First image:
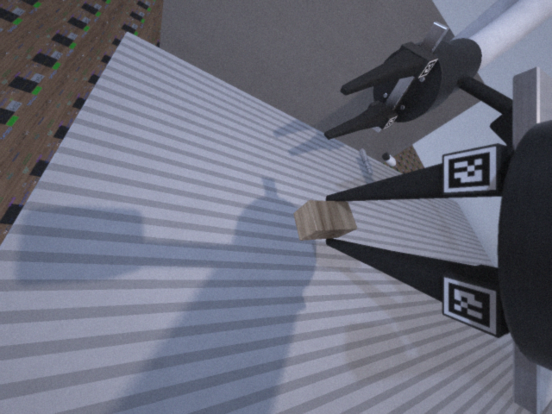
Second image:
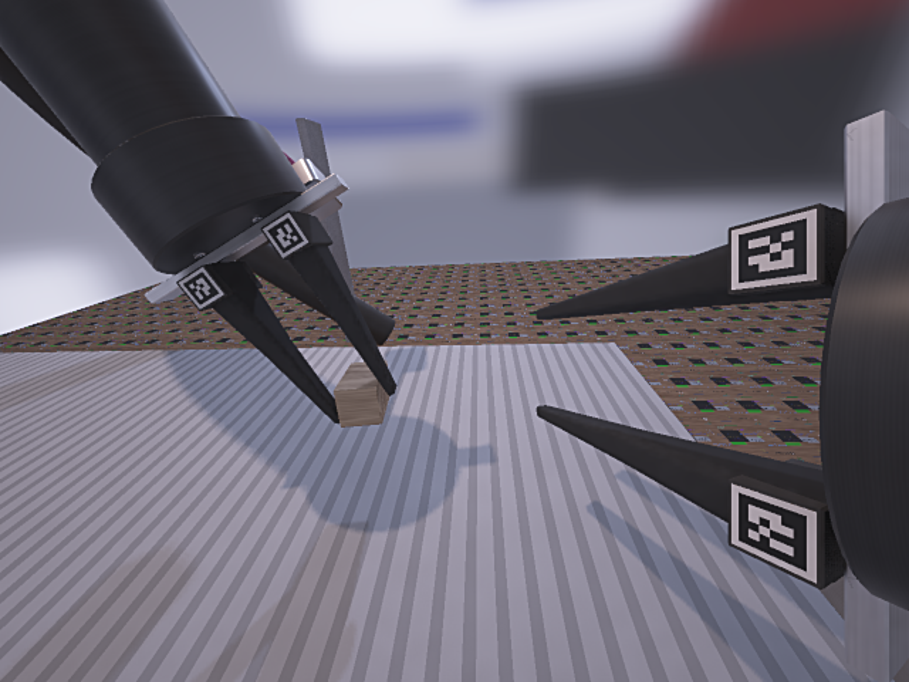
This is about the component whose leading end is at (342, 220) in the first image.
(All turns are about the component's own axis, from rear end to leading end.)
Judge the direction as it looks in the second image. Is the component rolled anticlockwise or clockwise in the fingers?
Clockwise

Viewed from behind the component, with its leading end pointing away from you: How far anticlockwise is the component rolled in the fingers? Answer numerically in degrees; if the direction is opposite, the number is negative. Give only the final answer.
26

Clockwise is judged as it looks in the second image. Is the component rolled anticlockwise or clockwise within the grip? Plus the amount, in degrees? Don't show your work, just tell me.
Clockwise, 26 degrees
